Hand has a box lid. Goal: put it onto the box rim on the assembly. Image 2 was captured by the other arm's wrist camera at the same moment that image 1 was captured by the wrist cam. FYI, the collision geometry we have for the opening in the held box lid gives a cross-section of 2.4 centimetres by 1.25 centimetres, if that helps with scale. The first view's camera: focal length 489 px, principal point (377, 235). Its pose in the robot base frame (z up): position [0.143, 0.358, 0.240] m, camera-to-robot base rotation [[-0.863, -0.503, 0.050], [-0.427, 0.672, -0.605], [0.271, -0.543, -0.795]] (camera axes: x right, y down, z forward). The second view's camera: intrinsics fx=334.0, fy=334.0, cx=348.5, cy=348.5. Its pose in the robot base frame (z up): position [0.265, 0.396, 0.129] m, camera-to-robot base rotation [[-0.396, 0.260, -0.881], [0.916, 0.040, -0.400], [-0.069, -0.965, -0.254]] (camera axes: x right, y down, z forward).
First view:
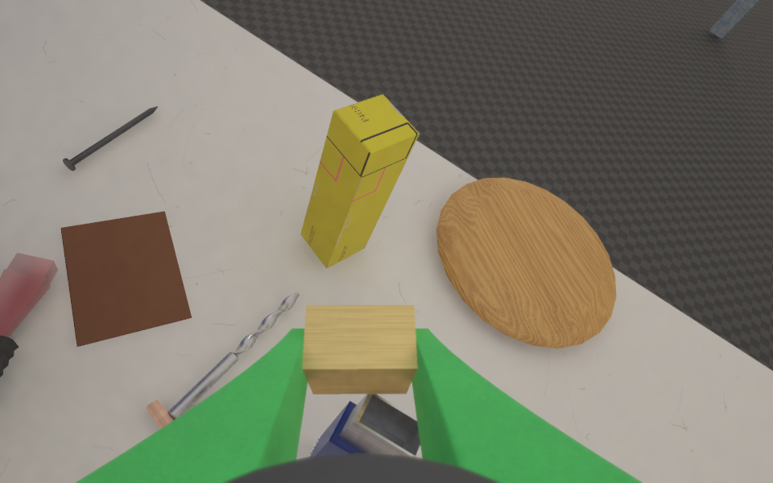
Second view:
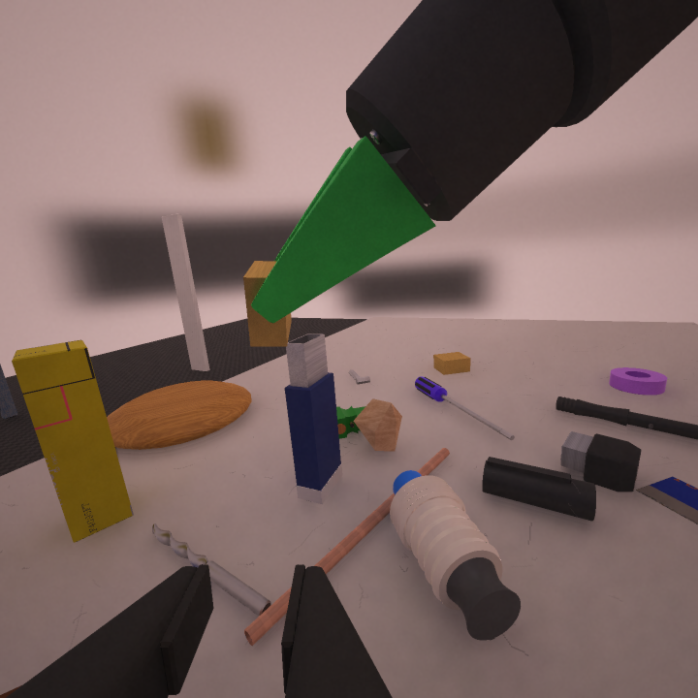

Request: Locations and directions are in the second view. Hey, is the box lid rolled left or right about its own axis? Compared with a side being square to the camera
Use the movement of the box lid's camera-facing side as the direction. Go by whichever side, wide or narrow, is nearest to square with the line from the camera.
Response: Left

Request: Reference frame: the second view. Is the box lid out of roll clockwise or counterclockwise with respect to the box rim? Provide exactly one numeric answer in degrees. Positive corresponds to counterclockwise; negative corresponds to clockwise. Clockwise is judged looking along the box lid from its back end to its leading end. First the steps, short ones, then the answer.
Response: Across its leading end, its midline runs from (255, 333) to (289, 333)
Matched to the box rim, that would run from (258, 330) to (286, 337)
So it's rolled about 28° counterclockwise
=> 28

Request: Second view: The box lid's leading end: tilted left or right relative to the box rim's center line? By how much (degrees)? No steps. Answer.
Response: 4° left

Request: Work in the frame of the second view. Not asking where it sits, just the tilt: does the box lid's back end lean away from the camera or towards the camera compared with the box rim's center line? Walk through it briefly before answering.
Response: If it were straight, the box lid would be seen about 79° from end-on
It's seen about 65° from end-on
Its back end leans 79 - 65 = 14° towards the camera, so its leading end points away from the camera
=> Towards

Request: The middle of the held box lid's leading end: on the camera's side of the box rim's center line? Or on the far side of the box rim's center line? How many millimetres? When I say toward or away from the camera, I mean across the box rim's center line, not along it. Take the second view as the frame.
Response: 10.3 mm to the camera's side
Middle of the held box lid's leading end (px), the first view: (360, 366)
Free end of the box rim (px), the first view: (393, 424)
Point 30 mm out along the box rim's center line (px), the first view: (428, 396)
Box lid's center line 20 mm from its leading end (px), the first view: (360, 348)
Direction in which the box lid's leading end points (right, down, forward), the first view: [-0.03, 0.48, 0.88]
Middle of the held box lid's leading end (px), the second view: (272, 333)
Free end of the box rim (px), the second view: (305, 338)
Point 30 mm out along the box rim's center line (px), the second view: (299, 281)
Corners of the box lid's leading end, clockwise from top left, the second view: (259, 322), (291, 322), (287, 347), (250, 347)
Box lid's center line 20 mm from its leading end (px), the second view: (269, 294)
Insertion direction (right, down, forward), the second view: [0.07, 0.96, 0.25]
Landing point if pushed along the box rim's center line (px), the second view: (274, 346)
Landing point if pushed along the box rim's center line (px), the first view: (355, 373)
